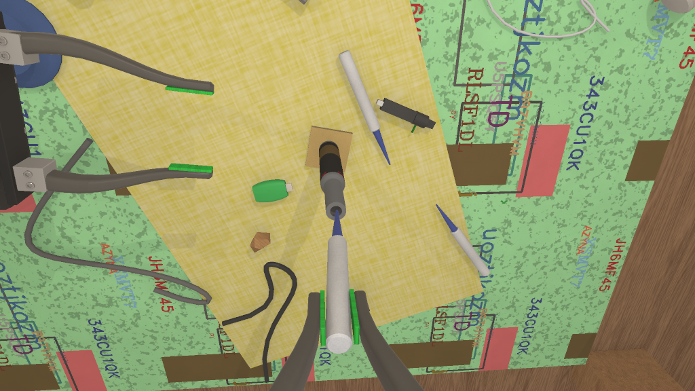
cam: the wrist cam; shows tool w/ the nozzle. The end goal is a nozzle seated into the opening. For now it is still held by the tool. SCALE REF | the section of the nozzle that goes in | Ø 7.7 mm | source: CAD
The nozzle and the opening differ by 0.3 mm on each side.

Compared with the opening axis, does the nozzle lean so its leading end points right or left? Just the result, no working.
Right
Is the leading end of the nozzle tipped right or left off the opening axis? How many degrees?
3 degrees right
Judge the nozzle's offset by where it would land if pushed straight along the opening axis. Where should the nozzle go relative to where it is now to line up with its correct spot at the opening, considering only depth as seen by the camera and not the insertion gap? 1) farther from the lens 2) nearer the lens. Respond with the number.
1
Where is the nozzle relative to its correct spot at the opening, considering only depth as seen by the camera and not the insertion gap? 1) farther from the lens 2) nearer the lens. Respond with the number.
2
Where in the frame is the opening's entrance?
(336, 211)
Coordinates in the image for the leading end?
(336, 210)
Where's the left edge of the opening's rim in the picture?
(330, 212)
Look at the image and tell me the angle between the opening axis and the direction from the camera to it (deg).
27
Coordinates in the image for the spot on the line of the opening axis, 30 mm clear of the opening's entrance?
(338, 233)
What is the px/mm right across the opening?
1.4
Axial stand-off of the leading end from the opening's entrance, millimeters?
1.9 mm
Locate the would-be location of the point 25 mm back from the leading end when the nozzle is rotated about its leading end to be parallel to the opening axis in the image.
(339, 228)
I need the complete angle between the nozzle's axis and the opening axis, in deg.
3
